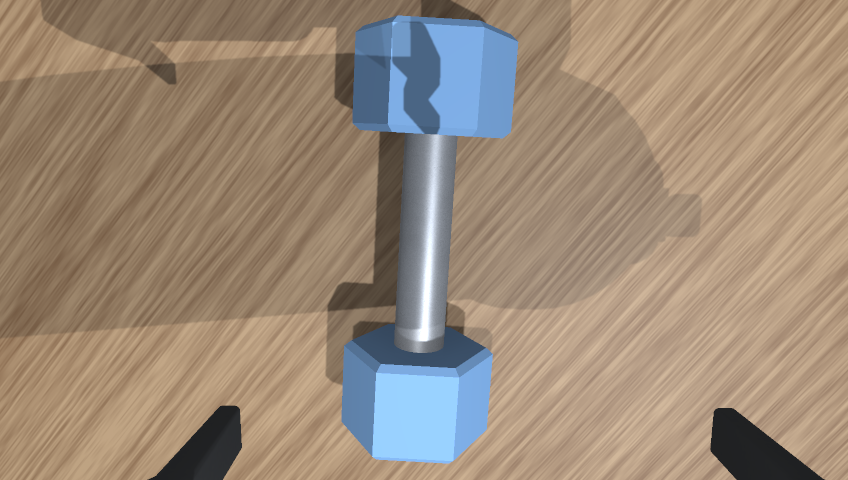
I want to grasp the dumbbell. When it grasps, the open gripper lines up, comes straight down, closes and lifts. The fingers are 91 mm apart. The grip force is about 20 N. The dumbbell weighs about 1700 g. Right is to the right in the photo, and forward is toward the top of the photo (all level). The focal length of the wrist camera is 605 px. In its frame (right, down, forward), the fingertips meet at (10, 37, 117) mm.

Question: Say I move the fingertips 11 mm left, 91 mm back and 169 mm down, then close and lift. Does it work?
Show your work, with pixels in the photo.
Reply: Open fingertips: (330, 436) and (514, 437)
Their height above the table: 33 mm
Way in: clear.
The fingers overlap it by 30 mm from their tips.
They meet a corner or a slope.
That's too steep for friction to hold.
Answer: No
